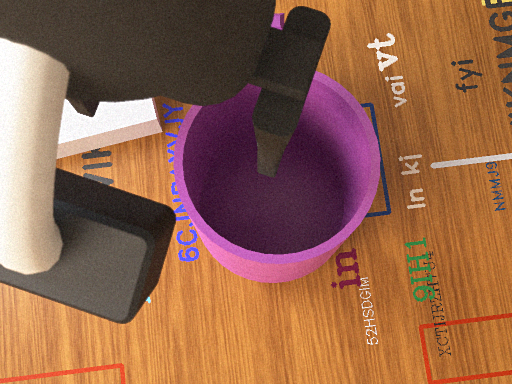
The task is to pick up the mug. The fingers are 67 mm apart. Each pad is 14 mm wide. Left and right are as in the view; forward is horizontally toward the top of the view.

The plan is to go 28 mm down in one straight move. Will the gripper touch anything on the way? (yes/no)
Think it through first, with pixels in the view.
Path of the gripper's tip: (182, 125) to (188, 144)
Height above the table: 89 mm to 61 mm
Nothing is in the way.
Answer: no
